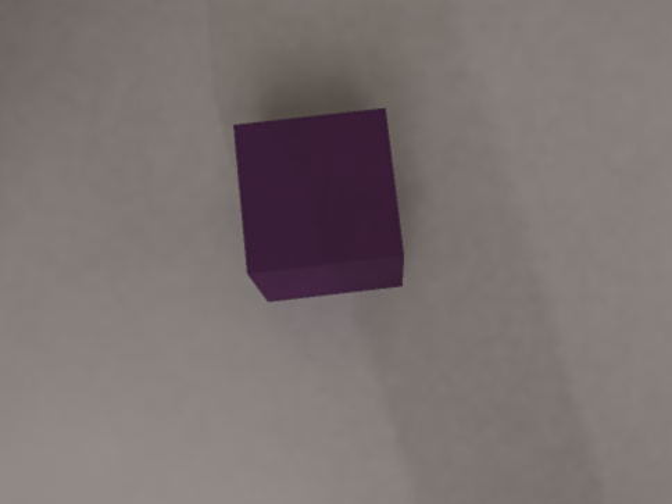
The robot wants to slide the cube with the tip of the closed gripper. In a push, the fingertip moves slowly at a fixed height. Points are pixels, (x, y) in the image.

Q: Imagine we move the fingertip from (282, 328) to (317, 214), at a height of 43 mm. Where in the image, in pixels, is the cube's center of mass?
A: (323, 210)

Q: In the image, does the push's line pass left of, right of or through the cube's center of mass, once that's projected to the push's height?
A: Through it

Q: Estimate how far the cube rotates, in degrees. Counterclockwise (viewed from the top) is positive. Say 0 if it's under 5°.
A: 0
